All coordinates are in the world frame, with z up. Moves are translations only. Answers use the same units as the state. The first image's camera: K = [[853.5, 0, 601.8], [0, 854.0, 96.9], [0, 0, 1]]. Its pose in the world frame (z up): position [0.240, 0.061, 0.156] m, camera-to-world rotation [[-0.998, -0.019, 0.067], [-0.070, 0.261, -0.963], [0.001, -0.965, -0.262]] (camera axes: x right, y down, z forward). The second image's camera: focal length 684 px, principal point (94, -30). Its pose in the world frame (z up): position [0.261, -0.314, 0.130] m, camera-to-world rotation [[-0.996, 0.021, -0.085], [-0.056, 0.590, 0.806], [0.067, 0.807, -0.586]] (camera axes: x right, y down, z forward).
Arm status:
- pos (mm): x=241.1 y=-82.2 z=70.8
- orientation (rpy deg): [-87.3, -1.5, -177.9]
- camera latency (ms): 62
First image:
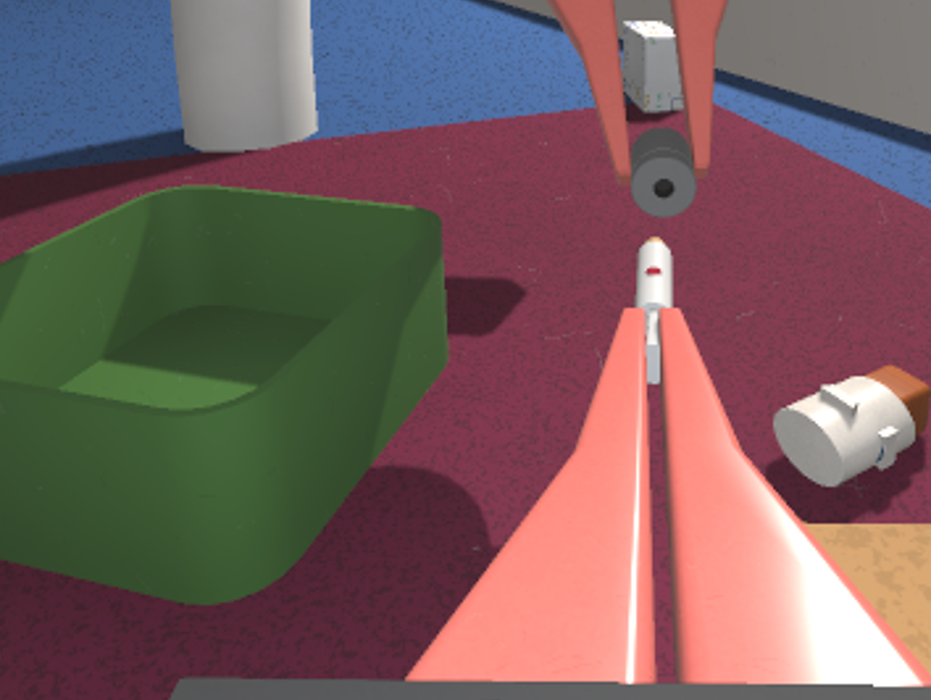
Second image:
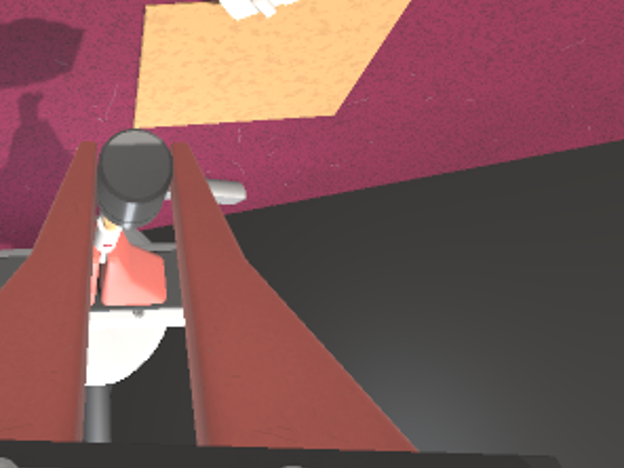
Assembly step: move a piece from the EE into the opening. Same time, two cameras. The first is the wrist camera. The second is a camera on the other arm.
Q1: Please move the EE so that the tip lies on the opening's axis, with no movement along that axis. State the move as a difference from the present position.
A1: x=-3.1 y=-0.1 z=1.0
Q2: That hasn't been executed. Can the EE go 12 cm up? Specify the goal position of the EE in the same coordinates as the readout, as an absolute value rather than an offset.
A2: x=241.1 y=-82.2 z=190.8
